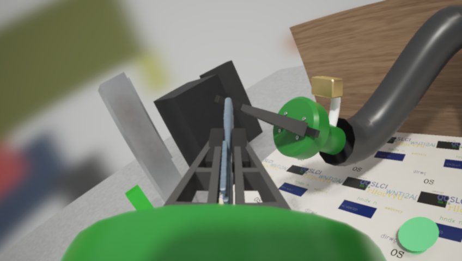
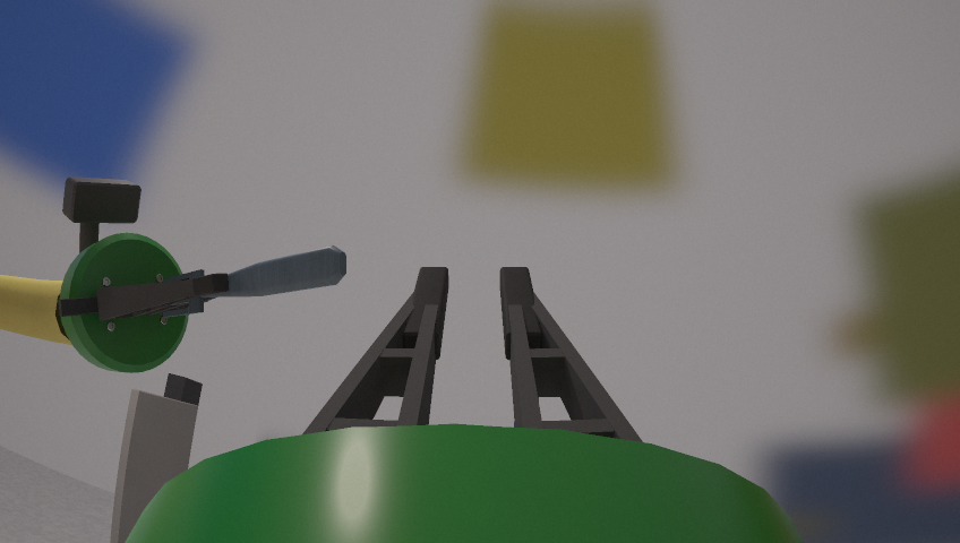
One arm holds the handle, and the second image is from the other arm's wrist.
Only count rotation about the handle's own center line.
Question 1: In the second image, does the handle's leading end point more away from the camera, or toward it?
Toward

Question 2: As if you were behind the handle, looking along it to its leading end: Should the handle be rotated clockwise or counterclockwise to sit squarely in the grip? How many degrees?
Clockwise, 9°
